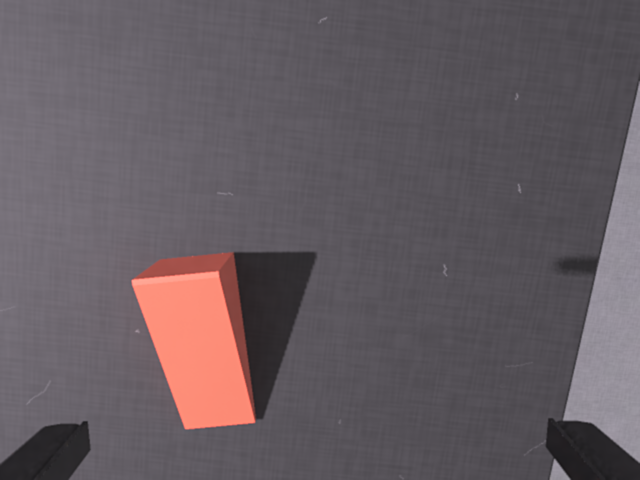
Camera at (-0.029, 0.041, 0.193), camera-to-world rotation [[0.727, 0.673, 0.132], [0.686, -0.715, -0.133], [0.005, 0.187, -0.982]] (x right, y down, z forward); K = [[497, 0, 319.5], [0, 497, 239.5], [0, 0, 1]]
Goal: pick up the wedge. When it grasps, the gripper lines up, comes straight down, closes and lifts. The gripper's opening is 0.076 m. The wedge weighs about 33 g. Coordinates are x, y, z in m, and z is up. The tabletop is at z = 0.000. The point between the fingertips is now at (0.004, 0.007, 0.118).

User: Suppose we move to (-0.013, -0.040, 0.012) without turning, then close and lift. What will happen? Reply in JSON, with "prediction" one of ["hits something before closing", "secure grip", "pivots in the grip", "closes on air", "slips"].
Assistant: {"prediction": "secure grip"}

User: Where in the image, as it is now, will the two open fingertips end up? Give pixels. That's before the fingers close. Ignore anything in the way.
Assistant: (104, 330) and (301, 329)

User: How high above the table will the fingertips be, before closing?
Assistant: 0.012 m

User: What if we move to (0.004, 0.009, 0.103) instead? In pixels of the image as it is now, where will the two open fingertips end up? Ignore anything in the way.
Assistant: (131, 384) and (520, 381)
